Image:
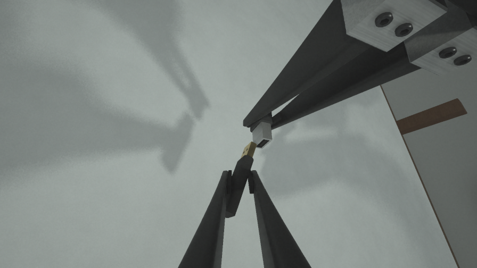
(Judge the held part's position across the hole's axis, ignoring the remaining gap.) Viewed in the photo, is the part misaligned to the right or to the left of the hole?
Left

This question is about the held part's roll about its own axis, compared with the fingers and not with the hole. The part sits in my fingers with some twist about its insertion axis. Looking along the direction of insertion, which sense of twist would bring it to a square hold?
Counterclockwise

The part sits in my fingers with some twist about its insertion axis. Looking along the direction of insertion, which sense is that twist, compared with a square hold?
Clockwise

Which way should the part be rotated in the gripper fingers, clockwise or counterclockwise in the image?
Counterclockwise

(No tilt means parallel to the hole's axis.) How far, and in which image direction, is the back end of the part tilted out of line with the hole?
19° to the left

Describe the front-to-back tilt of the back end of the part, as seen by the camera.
Leaning toward the camera
